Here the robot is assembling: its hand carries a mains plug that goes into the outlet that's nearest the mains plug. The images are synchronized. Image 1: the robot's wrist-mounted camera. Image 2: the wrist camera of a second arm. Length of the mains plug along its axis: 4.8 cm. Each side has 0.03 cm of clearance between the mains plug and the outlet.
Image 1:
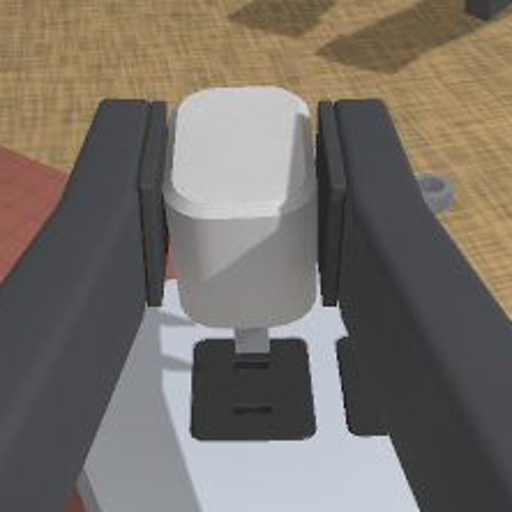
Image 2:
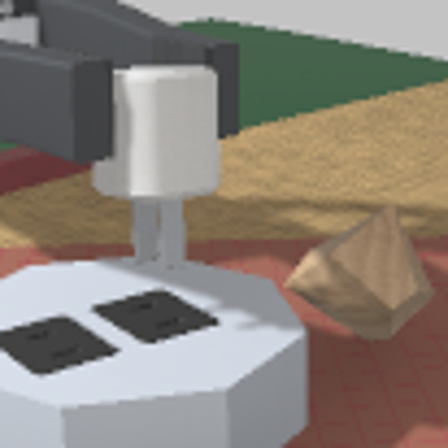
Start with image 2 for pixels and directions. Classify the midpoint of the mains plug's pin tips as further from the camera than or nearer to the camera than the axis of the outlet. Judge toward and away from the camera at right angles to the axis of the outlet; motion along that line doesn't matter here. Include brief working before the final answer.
Image 2: leading end at (160, 264), outlet at (155, 314)
Image 1: leading end at (252, 325), outlet at (251, 386)
Let g be the gap along the axis, d the offset away from image 2's camera, and s the offset to the right in image 2
s ≈ 1.5 mm
In image 2 it looks 12.2 mm out along the axis: 0.92 g + 0.38 d = 12.2
In image 1 it looks 12.1 mm out along the axis: 0.68 g - 0.63 d + 0.36 s = 12.1
Solving: g = 14.4 mm, d = -2.8 mm
Answer: Nearer
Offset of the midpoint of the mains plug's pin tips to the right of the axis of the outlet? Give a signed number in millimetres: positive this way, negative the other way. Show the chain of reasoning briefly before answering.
Leading end at (160, 264), outlet at (155, 314)
Gap along the axis ≈ 14.4 mm
Pushed straight in, it lands at (161, 318)
Its miss has a component of 6.0 px to the right
Scale that way ≈ 3.95 px/mm
Offset = 6.0 / 3.95 = 1.5 mm
Answer: +1.5
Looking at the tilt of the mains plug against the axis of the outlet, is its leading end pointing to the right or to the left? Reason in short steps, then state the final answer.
Leading end at (160, 264)
30 mm back along its center line: (154, 143)
If it were straight, that would be at (158, 146)
The difference has a component of 4.3 px to the left
At about 4.15 px/mm, that's 4.3 / 4.15 = 1.0 mm
Its rear end leans asin(1.0 / 30) = 2° that way, so its leading end points to the right
Answer: Right
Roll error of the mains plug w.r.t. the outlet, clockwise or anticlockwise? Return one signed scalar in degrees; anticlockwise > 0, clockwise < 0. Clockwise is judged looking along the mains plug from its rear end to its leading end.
-1
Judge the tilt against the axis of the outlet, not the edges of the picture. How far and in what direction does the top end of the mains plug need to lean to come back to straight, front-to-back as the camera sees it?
9° toward the camera
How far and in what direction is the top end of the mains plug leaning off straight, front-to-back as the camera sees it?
9° away from the camera
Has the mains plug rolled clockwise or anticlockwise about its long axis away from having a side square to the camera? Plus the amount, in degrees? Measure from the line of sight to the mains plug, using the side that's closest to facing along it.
Unclear from this view: probably between 23° anticlockwise and 59° anticlockwise. I'd look again from closer, or from another side.
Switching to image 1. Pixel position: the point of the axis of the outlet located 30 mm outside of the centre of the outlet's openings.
(252, 274)
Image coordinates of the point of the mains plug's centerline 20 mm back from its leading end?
(247, 257)
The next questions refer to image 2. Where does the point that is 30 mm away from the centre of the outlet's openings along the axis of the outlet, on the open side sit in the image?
(152, 200)
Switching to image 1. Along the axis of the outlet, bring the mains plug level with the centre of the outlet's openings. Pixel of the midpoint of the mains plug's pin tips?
(252, 375)
